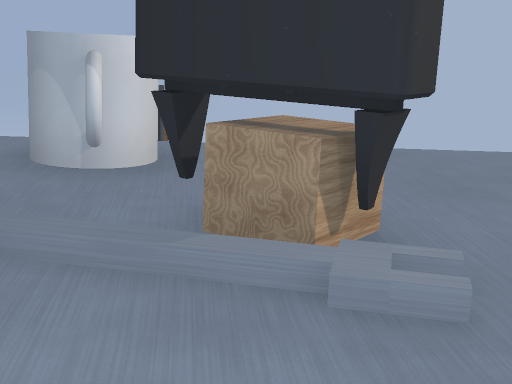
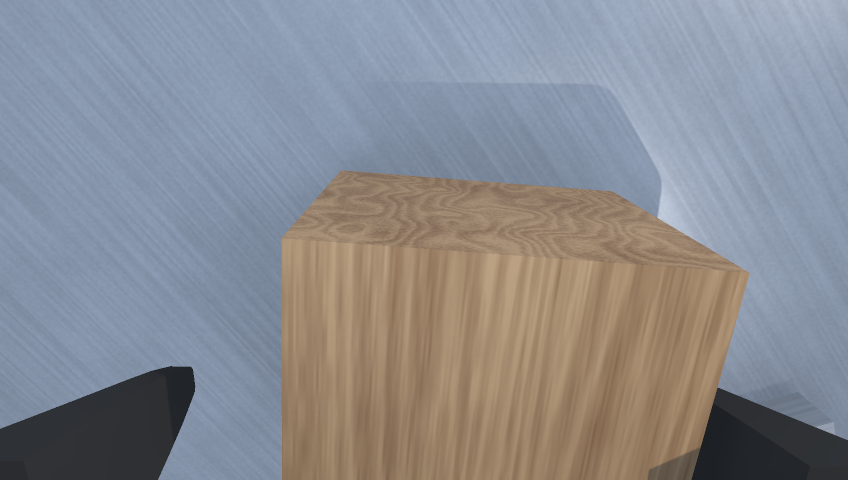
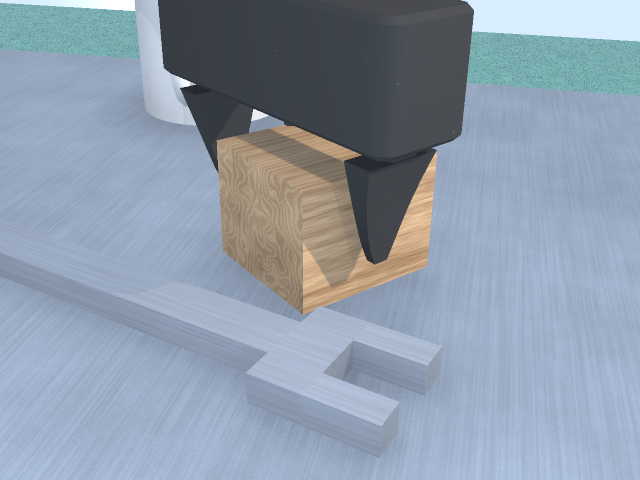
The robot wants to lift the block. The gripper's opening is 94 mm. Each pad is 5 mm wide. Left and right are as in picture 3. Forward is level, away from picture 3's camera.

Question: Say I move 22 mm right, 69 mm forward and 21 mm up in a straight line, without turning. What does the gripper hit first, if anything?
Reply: The block
